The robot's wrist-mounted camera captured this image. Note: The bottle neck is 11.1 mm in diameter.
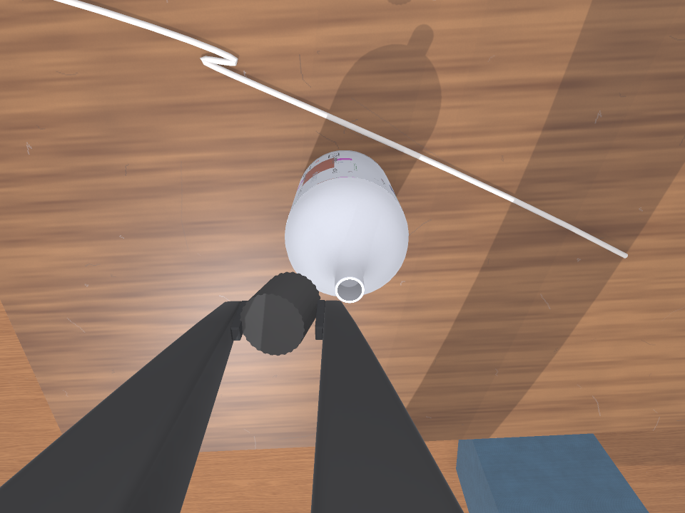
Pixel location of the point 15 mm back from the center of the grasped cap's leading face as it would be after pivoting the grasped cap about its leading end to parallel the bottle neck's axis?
x=286, y=326
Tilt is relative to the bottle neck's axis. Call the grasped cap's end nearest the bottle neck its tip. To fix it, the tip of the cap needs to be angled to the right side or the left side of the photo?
It needs to be angled to the left side.
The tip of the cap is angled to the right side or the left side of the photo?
It is angled to the right side.
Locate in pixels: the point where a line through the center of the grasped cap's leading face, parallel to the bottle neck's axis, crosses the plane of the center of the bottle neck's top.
x=297, y=272
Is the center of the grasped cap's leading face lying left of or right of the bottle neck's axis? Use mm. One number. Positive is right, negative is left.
-19
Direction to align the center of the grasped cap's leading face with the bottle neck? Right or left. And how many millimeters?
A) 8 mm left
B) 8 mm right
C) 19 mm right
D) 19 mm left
C
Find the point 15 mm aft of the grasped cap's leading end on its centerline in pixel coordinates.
x=275, y=320
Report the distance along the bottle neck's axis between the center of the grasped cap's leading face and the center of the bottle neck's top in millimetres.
19 mm
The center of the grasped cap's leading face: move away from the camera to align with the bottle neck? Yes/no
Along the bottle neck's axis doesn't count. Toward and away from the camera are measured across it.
Yes
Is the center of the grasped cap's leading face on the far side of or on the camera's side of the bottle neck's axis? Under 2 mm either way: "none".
Camera's side
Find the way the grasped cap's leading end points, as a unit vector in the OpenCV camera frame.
[0.19, -0.28, 0.94]
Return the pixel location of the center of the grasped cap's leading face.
x=292, y=299
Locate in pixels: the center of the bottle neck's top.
x=349, y=290
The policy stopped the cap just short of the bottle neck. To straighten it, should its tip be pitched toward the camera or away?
Its tip should be pitched toward the camera.
